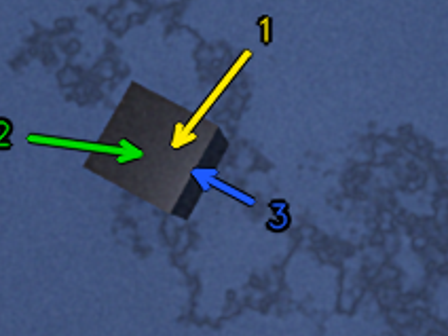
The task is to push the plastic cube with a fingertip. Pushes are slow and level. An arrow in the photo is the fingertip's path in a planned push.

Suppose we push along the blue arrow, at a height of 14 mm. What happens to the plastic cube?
It slides along with almost no turn.
